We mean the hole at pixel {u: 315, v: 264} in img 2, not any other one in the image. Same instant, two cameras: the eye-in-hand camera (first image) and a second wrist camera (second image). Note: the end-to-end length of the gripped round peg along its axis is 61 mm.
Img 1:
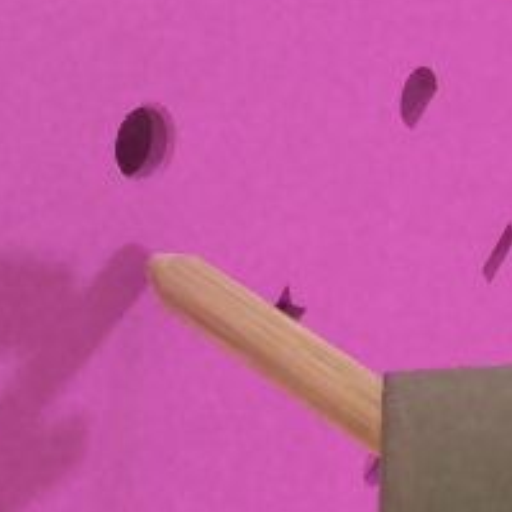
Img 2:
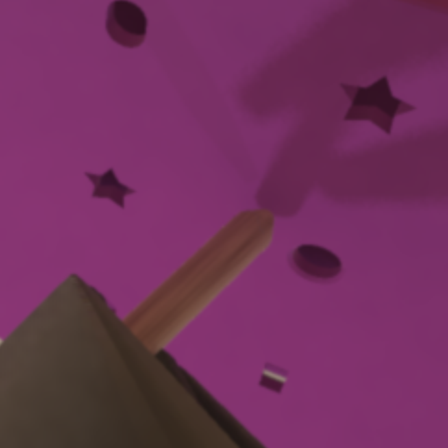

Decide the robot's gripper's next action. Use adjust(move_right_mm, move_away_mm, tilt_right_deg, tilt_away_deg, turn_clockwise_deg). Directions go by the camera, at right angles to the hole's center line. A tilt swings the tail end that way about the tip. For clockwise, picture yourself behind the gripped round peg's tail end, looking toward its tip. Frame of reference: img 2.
adjust(8.2, 6.9, 14, 9, 0)
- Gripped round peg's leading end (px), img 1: [154, 264]
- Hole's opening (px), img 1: [146, 144]
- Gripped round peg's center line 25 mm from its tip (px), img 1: [364, 406]
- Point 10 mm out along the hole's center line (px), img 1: [229, 165]
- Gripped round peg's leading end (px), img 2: [266, 216]
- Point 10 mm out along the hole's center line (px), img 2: [290, 320]
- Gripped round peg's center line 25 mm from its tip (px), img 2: [155, 321]
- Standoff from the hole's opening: 1.4 mm
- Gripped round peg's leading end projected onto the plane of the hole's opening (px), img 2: [270, 209]
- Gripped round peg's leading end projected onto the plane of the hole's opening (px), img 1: [143, 260]

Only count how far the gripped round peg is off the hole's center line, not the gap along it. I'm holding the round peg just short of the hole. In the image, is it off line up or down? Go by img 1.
down

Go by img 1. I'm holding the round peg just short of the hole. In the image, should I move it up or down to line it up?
up
